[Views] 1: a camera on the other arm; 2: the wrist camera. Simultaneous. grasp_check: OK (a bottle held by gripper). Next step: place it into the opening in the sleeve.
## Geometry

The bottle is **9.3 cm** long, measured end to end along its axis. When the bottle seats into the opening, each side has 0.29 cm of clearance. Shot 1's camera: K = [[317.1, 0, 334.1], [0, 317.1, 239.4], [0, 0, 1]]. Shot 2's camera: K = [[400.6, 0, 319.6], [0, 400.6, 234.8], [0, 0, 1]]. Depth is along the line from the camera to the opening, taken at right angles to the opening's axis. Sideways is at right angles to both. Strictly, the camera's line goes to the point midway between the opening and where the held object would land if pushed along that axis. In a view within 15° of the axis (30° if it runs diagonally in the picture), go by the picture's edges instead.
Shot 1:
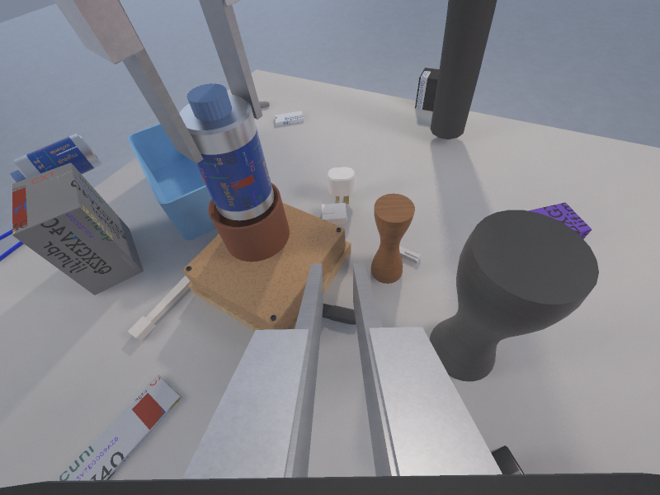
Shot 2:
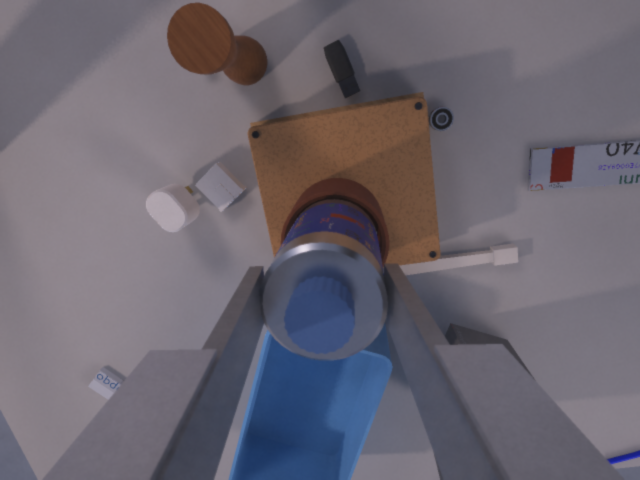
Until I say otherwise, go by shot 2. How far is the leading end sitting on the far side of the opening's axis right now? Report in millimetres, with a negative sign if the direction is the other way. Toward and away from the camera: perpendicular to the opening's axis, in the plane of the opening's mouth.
-3.2
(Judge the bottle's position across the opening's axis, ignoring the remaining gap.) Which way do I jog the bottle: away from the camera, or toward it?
away
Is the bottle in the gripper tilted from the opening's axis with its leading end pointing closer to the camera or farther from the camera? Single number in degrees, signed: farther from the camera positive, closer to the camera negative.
0
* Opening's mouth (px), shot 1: [244, 201]
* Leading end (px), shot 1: [246, 200]
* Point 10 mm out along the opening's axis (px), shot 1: [241, 193]
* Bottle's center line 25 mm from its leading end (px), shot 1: [237, 178]
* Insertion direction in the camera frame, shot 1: [0.06, 0.62, 0.79]
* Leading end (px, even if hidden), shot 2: [334, 240]
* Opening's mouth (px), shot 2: [334, 244]
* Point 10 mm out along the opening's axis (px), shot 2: [333, 250]
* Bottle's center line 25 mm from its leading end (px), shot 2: [331, 255]
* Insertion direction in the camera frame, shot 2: [0.07, -0.29, 0.95]
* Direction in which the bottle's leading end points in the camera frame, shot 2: [0.09, -0.29, 0.95]
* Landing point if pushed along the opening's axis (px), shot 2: [334, 239]
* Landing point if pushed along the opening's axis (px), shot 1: [247, 203]
